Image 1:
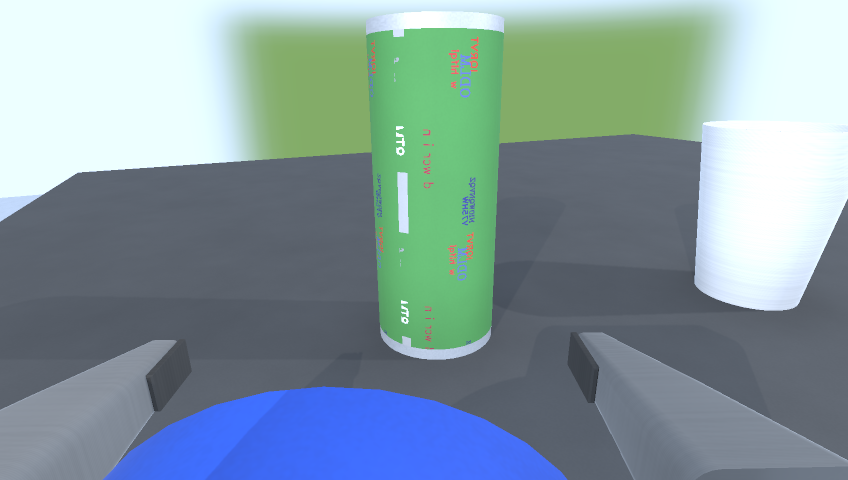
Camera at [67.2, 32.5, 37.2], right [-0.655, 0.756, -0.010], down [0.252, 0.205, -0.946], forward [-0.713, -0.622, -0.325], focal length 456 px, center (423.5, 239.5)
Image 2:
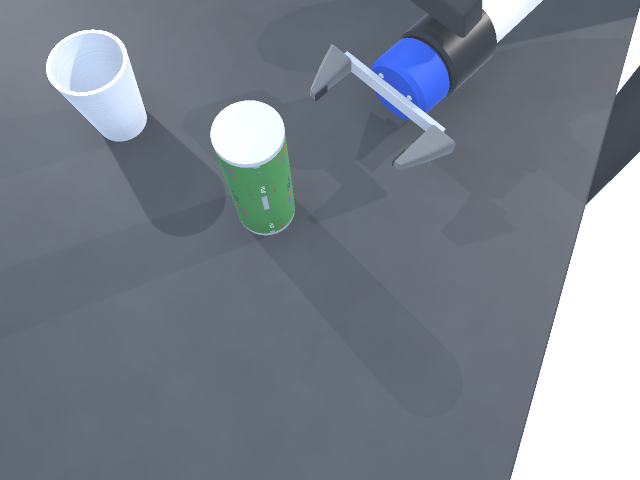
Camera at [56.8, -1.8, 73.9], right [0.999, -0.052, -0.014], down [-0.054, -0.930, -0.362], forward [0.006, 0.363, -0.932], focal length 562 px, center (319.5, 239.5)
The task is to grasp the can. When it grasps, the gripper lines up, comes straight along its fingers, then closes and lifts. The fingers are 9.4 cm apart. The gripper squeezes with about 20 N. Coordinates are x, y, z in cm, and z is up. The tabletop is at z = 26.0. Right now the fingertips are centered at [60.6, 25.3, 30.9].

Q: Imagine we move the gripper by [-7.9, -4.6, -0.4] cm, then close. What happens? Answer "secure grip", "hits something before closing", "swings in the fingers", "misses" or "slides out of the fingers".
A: secure grip

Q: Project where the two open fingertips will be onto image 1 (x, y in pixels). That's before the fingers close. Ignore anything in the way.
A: [328, 246] and [544, 243]

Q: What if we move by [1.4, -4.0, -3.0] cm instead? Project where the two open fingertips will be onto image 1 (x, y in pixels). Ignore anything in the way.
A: [99, 412] and [412, 405]

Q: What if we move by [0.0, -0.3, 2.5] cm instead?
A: [165, 258] and [568, 252]

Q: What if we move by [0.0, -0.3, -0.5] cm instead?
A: [188, 368] and [556, 362]

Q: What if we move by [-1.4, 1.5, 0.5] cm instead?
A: [270, 334] and [651, 327]

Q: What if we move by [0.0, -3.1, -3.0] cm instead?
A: [163, 402] and [465, 396]

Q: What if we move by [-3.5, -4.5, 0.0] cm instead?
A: [233, 267] and [491, 263]

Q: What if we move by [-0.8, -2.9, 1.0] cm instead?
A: [170, 278] and [491, 273]
